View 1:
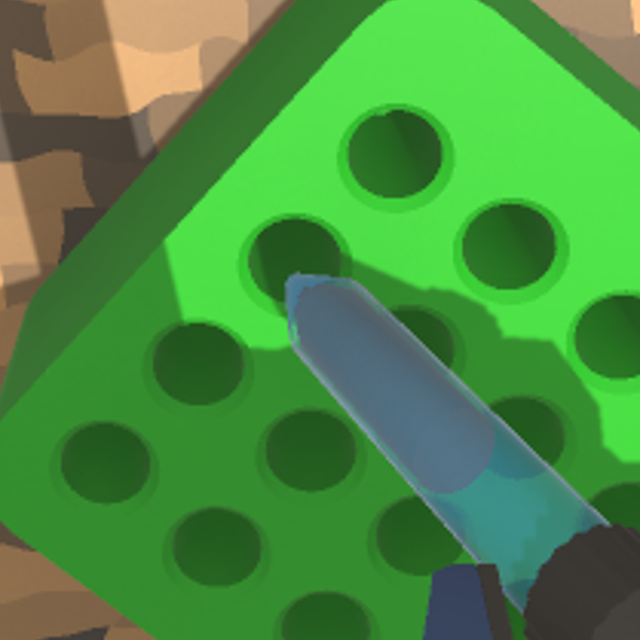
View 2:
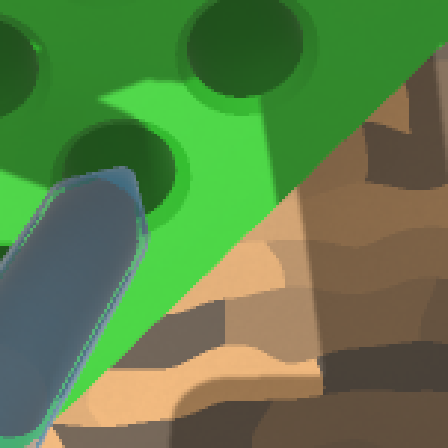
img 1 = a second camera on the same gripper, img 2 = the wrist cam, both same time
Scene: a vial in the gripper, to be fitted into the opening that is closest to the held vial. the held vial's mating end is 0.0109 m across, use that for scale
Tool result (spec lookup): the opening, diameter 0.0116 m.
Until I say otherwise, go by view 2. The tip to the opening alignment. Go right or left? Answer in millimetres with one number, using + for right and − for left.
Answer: 0
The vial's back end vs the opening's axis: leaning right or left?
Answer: Left
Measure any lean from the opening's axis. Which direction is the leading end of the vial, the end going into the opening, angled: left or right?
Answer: right
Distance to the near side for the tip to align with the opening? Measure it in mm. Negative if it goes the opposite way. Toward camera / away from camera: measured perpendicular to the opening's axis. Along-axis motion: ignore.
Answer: -1
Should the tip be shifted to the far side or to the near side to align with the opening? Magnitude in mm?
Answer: 1 mm to the far side
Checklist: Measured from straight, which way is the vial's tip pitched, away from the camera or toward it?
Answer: The tip is pitched 6° away from the camera.
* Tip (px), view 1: (295, 283)
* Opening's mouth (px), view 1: (295, 266)
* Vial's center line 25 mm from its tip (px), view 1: (394, 388)
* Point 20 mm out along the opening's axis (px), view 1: (299, 349)
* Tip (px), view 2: (123, 178)
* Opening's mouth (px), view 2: (120, 179)
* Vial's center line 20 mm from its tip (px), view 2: (60, 281)
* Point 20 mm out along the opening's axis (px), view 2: (147, 292)
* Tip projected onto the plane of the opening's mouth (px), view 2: (121, 168)
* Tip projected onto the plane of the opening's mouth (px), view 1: (295, 276)
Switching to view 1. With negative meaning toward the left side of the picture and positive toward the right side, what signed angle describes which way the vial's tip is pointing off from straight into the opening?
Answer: -23°
